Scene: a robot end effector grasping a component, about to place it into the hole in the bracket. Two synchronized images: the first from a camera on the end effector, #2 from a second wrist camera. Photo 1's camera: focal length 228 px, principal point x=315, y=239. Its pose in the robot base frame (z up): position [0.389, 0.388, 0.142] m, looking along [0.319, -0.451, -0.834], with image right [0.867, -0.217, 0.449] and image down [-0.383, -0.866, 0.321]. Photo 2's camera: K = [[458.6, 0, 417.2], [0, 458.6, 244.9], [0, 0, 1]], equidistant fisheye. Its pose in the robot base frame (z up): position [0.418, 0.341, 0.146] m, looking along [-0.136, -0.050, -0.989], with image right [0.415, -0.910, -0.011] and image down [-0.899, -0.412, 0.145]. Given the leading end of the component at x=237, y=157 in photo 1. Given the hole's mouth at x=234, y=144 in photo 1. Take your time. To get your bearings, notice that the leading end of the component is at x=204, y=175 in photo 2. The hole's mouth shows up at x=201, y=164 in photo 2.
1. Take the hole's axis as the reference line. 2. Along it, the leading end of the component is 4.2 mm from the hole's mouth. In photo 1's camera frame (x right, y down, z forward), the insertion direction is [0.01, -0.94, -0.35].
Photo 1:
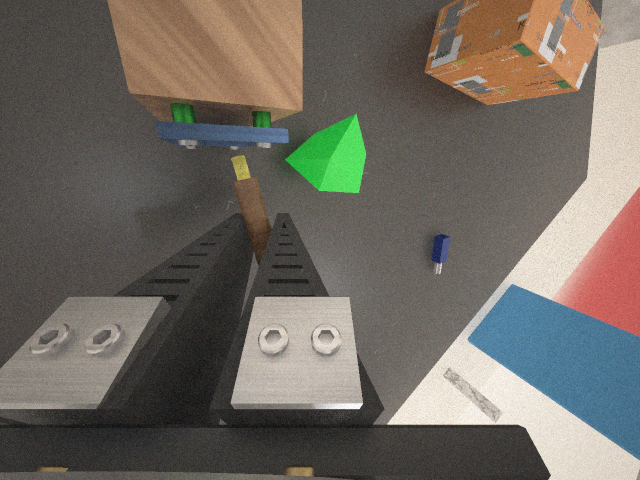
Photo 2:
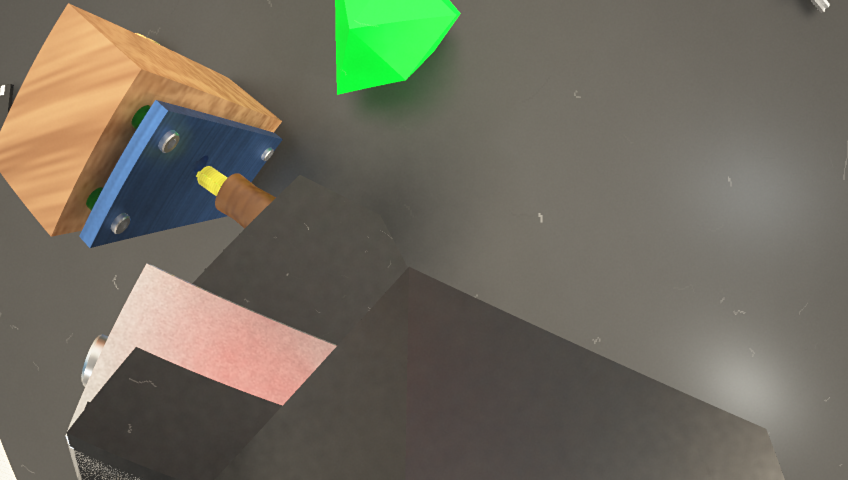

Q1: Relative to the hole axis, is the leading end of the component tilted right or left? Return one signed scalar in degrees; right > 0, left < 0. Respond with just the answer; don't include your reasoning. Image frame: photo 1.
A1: -11.1

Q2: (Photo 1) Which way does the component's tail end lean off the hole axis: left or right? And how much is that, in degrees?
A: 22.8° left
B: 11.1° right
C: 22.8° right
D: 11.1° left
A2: B

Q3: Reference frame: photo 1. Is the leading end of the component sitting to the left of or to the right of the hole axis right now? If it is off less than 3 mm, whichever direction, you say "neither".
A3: neither

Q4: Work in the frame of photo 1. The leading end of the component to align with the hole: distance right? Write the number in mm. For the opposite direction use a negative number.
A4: -0.7

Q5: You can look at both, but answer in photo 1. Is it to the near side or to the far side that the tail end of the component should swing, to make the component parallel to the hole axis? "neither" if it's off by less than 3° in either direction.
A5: far side

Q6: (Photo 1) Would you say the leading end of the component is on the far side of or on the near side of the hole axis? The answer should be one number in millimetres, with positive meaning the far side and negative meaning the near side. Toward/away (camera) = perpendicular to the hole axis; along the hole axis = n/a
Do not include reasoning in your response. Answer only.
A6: -4.4

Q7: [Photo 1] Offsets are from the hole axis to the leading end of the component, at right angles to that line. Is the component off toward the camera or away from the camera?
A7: toward the camera
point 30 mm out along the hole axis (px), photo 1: x=242, y=226
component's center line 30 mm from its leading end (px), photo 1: x=263, y=241
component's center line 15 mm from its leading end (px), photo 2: x=255, y=209
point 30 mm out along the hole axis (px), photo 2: x=301, y=250
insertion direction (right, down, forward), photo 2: [-0.77, -0.63, -0.08]
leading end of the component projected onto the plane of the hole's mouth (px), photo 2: x=191, y=163
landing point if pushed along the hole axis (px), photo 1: x=236, y=143

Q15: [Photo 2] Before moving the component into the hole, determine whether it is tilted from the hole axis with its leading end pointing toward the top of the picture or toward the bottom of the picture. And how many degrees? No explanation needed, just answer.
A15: down, 5.2°
